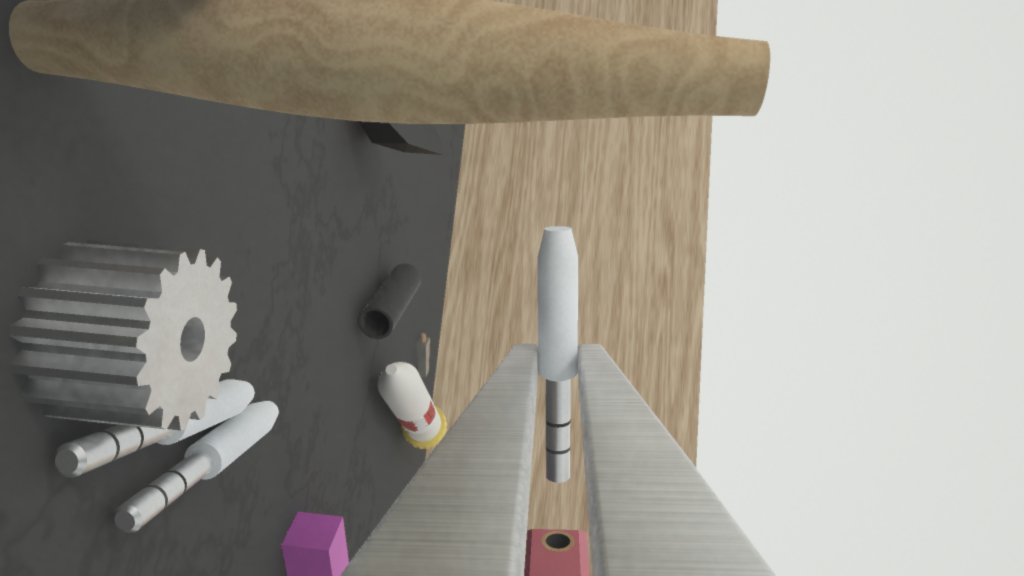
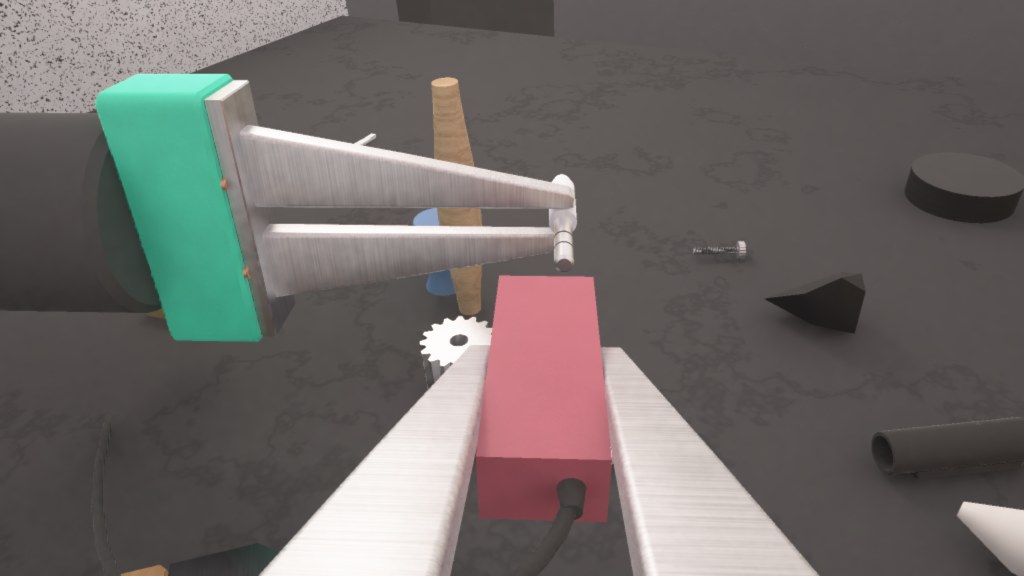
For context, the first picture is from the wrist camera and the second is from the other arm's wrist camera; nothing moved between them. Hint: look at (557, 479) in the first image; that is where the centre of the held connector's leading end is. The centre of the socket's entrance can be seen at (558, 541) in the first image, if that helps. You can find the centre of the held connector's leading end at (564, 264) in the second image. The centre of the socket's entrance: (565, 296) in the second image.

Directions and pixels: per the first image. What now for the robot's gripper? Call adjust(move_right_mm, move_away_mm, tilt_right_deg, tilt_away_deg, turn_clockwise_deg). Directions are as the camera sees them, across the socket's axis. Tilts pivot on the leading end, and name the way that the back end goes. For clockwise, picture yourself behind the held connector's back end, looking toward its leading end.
adjust(0.0, 0.0, 0, 0, 0)
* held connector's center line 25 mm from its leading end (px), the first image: (557, 391)
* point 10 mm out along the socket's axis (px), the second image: (564, 278)
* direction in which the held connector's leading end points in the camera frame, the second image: [-0.05, 0.52, -0.85]
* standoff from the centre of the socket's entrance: 18.7 mm
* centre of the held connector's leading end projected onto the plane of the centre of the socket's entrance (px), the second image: (565, 296)
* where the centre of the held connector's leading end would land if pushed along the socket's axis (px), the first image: (557, 541)
